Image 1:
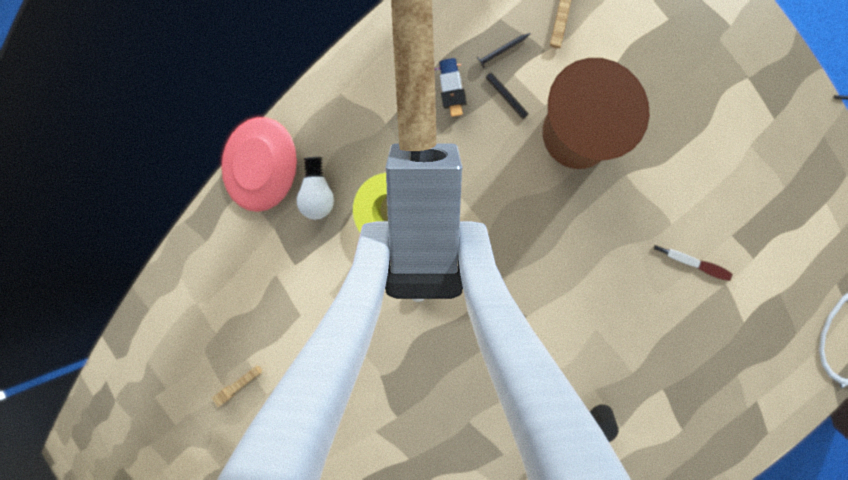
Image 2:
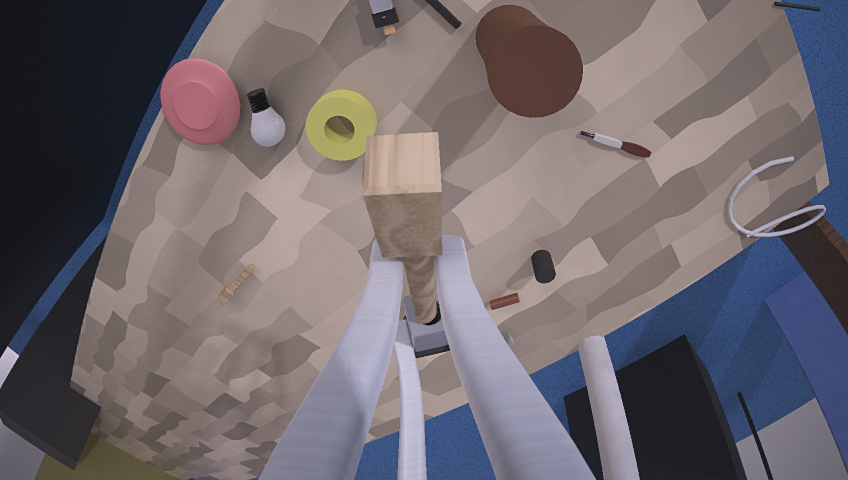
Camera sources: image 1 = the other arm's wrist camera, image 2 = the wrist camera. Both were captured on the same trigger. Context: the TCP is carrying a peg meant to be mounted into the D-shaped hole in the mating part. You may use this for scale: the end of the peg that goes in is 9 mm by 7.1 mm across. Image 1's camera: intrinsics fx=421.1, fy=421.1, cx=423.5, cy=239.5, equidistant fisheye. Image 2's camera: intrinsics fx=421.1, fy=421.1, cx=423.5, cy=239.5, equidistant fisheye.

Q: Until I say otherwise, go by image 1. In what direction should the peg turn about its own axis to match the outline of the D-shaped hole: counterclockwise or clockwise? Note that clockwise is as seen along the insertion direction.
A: counterclockwise
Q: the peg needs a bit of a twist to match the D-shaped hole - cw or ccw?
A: ccw
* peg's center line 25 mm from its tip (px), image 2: (419, 286)
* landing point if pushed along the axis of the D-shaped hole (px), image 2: (423, 312)
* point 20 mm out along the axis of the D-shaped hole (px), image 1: (423, 61)
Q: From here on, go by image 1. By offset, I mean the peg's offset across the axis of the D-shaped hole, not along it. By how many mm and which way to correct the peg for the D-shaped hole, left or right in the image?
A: 2 mm right
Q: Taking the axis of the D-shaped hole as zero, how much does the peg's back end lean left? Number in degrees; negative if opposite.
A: 2
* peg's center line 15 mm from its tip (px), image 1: (412, 75)
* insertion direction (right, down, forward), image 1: [0.00, 0.86, 0.52]
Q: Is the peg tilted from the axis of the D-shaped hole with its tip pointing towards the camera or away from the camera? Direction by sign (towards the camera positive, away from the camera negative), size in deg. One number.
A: 0
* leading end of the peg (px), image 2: (423, 311)
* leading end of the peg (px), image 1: (415, 144)
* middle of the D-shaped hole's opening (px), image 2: (428, 311)
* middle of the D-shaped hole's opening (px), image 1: (423, 153)
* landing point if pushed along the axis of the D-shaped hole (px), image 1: (415, 153)
